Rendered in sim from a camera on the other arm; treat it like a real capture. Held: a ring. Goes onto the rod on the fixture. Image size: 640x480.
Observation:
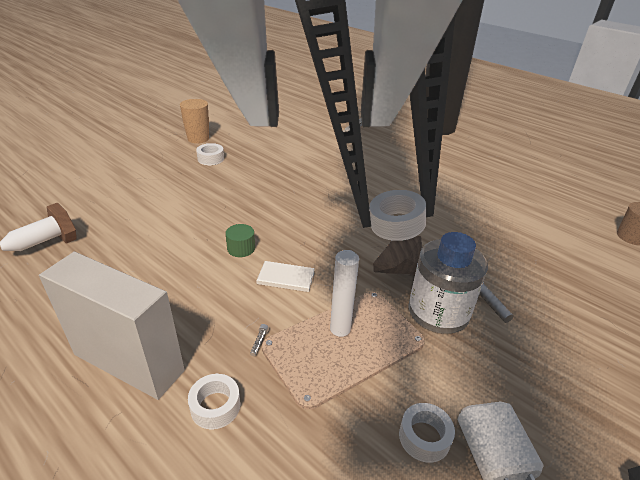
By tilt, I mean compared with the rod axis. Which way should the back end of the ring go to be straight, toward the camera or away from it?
Away from the camera, by 2.5°.

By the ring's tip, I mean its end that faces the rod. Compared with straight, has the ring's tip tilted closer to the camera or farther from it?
Farther from the camera.

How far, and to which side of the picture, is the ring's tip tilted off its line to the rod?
10.0° to the right

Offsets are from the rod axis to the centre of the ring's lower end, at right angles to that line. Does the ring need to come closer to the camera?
No.

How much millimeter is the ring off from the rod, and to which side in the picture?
24.1 mm to the right

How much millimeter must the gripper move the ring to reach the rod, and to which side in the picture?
24.1 mm to the left
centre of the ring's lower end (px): [398, 223]
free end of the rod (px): [347, 255]
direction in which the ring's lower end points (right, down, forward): [0.14, 0.77, 0.62]
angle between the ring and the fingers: 17.4°
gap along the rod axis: 31.5 mm
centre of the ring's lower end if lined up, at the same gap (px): [352, 208]
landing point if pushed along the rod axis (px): [389, 271]
